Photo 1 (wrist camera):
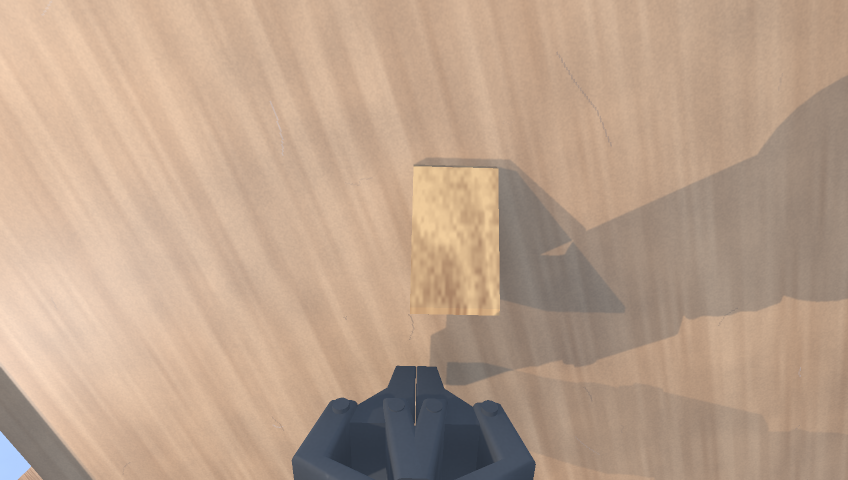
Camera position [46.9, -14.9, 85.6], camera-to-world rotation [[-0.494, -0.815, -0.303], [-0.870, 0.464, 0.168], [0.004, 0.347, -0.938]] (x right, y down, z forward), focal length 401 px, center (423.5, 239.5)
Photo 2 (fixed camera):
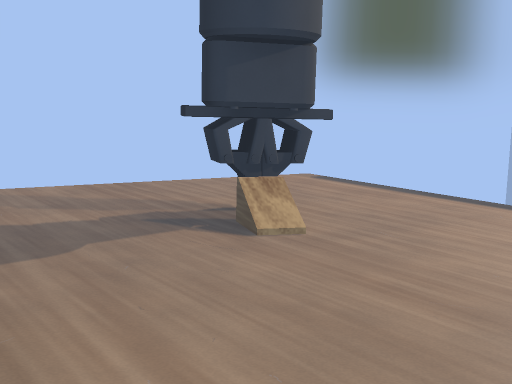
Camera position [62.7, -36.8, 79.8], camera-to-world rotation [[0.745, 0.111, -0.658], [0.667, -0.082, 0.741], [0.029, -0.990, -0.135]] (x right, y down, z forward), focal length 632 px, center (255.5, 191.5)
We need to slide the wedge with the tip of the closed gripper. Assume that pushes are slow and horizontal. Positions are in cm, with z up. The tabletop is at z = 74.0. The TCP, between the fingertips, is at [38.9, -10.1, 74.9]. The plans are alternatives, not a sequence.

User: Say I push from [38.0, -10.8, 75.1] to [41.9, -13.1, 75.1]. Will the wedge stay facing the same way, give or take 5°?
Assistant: Yes

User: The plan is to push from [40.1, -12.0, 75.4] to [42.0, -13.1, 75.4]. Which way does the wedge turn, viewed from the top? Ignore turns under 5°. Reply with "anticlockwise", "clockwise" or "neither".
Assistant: neither

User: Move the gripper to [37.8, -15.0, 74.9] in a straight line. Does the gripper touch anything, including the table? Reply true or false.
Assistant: false
